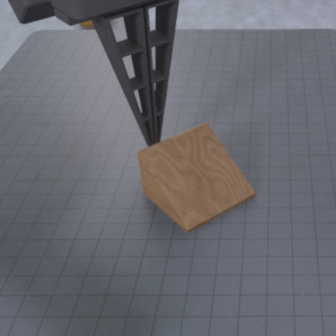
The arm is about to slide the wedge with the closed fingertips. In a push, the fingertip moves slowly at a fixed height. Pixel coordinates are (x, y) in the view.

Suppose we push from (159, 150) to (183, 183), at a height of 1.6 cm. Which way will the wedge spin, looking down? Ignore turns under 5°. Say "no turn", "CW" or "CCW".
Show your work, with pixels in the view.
In the view, it goes mostly down.
The center of mass is at (191, 175).
The push's line passes left of the center of mass.
Pushing down, left of the center of mass, turns it counterclockwise.
Answer: CCW
